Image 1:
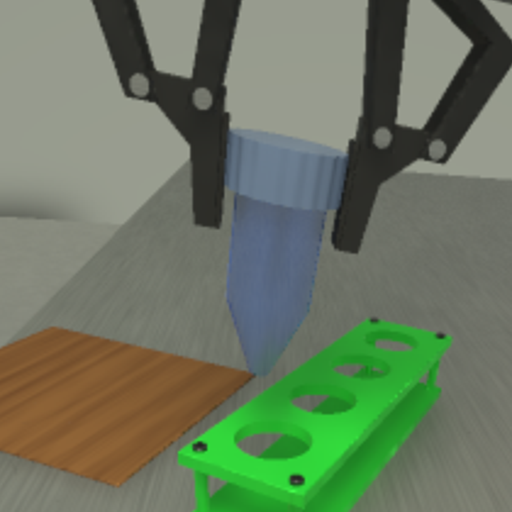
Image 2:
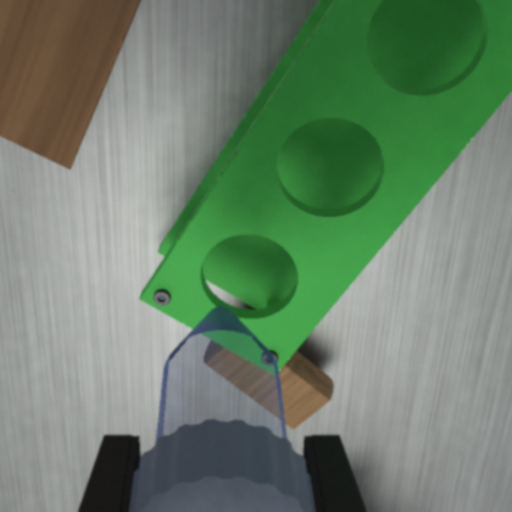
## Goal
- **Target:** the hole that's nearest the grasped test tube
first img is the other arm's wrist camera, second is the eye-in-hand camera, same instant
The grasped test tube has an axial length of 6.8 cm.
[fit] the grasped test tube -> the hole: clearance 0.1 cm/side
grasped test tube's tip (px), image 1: (258, 371)
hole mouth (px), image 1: (273, 439)
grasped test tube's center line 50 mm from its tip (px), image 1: (279, 213)
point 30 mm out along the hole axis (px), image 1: (276, 361)
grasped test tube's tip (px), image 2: (220, 316)
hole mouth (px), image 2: (248, 277)
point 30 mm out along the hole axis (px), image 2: (240, 338)
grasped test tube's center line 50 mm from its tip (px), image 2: (221, 465)
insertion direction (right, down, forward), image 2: [0.11, -0.42, 0.90]
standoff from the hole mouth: 25 mm
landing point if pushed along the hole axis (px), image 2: (229, 269)
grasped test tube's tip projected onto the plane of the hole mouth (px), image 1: (257, 435)
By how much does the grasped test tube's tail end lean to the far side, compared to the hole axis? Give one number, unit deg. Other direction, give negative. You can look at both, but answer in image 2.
0.2
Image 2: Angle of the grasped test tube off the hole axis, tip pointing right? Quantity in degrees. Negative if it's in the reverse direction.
-6.4
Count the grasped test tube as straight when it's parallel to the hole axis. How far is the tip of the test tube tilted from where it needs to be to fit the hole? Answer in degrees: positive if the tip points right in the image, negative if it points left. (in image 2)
-6.4°
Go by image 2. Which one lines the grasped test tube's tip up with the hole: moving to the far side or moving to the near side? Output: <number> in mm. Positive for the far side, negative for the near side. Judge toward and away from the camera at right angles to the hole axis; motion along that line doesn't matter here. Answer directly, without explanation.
2
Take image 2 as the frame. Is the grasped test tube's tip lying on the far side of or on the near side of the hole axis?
near side
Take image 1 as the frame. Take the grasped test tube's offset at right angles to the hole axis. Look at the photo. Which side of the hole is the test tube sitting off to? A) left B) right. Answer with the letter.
A
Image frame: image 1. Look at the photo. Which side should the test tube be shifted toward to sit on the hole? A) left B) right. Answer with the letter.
B
